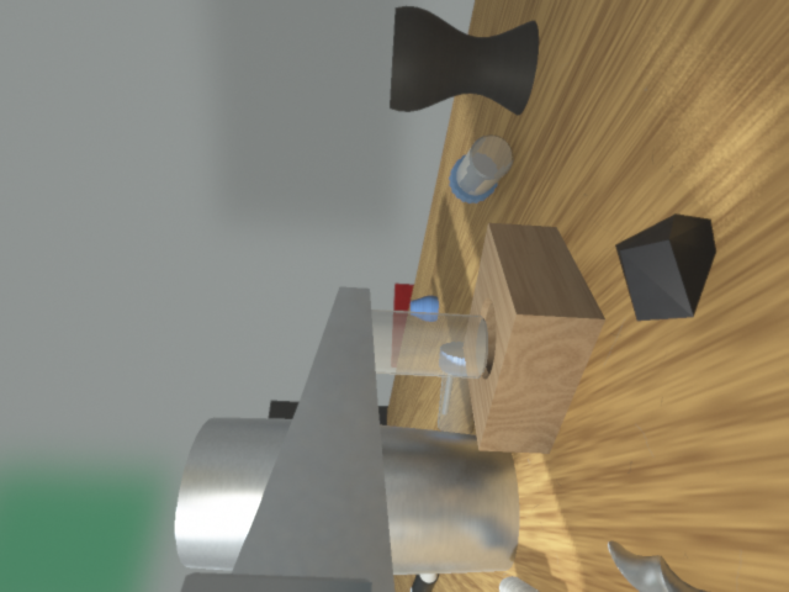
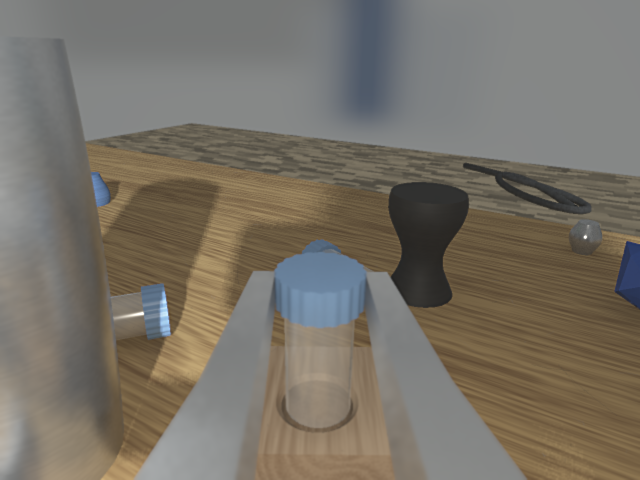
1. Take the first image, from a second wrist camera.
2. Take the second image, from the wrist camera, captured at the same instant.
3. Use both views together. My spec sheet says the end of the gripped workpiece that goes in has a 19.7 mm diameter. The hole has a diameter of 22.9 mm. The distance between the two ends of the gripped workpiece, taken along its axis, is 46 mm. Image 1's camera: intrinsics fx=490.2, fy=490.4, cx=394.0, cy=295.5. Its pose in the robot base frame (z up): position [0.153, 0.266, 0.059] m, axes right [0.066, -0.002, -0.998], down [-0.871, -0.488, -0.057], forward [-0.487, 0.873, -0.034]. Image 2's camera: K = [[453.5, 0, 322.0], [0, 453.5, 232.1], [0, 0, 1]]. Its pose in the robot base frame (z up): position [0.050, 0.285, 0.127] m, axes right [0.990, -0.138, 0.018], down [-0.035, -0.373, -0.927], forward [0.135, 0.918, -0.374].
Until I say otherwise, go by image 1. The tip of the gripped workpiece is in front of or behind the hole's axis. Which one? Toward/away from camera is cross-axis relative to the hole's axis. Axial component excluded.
in front
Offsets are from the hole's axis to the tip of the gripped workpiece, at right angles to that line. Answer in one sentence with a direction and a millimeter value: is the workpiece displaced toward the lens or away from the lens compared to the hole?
It is displaced 3.6 mm toward the lens.
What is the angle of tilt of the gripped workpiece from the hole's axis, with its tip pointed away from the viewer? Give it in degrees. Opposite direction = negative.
0
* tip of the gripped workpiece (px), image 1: (481, 346)
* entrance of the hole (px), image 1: (486, 338)
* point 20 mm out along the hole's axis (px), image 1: (424, 334)
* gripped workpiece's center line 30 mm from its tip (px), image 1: (386, 341)
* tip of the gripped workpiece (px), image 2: (318, 405)
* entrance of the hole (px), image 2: (317, 400)
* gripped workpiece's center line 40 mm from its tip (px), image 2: (320, 291)
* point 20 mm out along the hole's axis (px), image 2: (318, 347)
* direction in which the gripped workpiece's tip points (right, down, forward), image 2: [-0.02, 0.93, 0.37]
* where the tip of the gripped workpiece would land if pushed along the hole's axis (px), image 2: (317, 410)
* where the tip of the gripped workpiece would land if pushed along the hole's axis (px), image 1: (488, 347)
